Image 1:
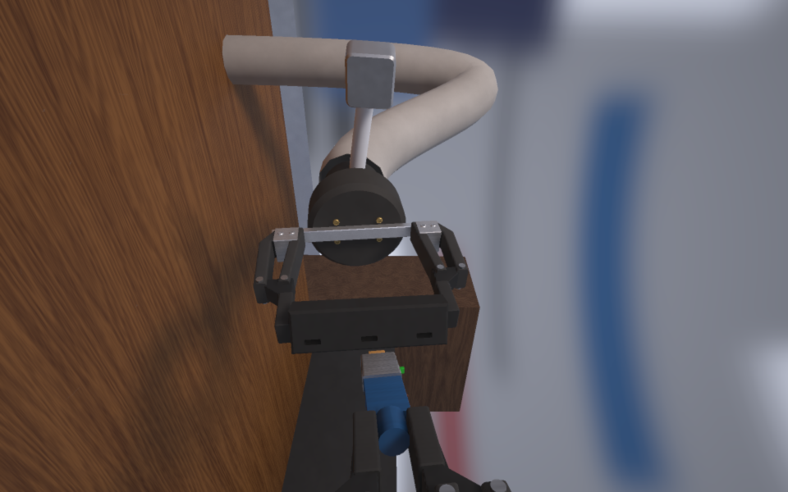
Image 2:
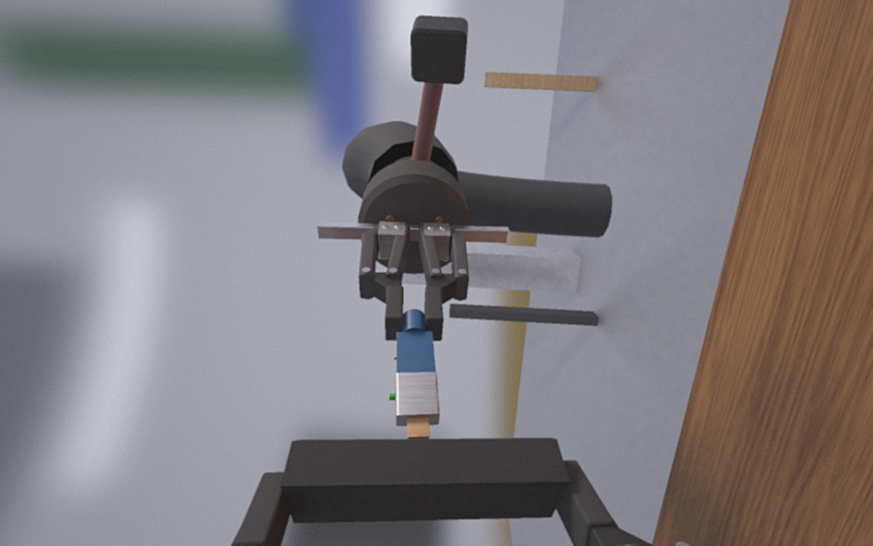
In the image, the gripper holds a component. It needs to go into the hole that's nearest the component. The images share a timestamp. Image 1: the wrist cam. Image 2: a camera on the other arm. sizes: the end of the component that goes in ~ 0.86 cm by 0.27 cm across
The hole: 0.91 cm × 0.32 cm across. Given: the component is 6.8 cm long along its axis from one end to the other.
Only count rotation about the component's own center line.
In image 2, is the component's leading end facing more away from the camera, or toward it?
Toward
